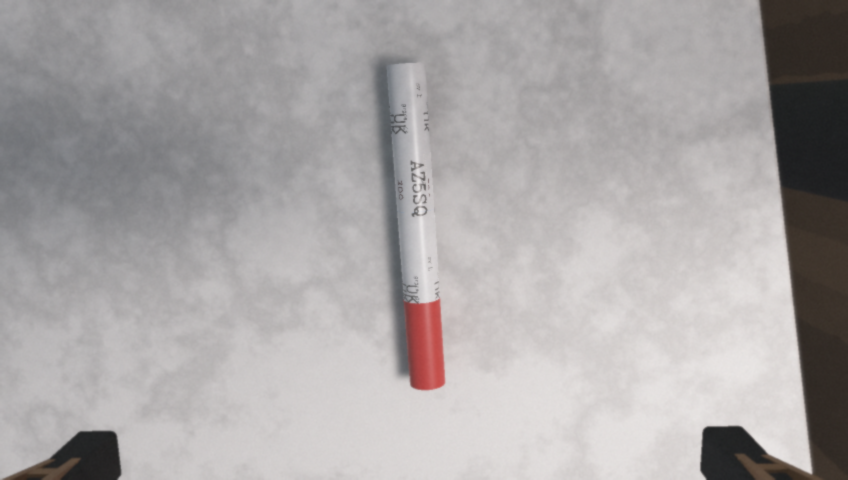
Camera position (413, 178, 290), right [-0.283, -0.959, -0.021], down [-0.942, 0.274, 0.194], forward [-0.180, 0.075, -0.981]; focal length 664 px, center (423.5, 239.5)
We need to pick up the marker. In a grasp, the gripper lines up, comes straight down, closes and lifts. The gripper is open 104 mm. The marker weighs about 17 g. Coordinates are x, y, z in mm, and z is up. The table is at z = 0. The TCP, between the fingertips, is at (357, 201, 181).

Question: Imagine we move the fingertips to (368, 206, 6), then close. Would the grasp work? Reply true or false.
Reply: true
